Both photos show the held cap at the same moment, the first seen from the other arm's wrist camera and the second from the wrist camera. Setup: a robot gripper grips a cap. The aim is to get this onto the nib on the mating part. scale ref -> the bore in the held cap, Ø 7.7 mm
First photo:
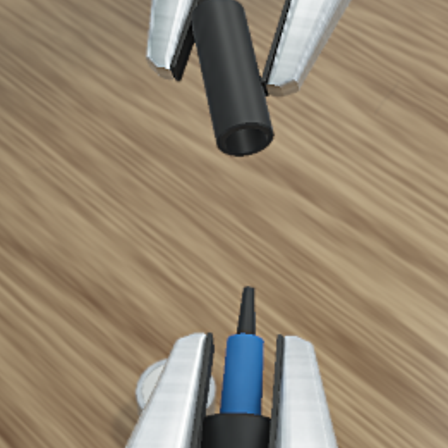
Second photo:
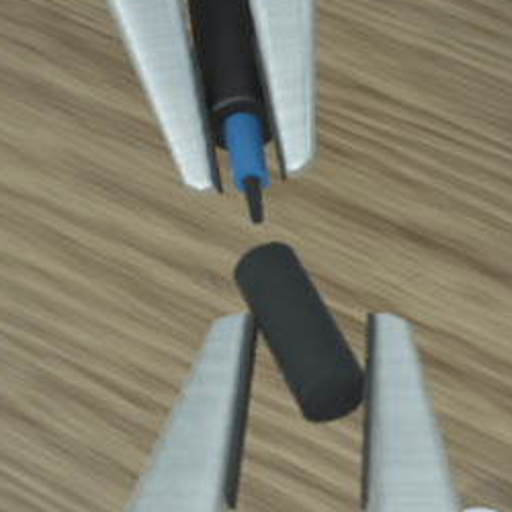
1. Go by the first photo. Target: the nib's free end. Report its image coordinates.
(249, 288)
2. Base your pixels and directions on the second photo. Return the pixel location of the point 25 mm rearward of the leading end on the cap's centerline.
(327, 381)
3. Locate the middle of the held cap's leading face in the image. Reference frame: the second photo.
(264, 266)
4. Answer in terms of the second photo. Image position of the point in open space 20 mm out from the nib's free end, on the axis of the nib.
(271, 306)
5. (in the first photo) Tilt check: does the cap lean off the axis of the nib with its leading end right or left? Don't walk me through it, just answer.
Right
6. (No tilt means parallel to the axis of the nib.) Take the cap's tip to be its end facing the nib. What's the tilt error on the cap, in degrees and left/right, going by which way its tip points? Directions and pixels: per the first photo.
14° right
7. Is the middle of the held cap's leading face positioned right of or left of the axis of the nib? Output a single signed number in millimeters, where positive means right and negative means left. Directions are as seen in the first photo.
-2.4
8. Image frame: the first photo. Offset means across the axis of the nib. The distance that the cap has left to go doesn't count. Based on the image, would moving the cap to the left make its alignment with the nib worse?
Yes
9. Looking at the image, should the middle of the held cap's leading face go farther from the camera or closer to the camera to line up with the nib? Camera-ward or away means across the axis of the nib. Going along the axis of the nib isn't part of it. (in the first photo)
Farther
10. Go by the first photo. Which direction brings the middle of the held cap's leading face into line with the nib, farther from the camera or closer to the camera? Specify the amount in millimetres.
Farther, 13.5 mm
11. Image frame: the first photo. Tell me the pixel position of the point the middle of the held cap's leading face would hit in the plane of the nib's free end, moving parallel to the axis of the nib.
(237, 254)
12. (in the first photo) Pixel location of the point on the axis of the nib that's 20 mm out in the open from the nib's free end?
(255, 194)
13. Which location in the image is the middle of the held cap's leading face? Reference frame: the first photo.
(245, 141)
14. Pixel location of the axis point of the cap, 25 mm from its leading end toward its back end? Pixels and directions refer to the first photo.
(220, 29)
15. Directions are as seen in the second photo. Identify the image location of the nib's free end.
(257, 220)
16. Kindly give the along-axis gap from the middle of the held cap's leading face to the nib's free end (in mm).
22.6 mm
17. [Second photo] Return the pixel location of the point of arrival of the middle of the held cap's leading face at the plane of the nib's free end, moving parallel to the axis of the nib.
(248, 166)
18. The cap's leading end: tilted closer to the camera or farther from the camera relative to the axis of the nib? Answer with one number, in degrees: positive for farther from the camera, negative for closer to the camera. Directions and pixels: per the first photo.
1
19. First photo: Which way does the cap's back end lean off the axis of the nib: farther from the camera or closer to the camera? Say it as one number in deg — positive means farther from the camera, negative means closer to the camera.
-1
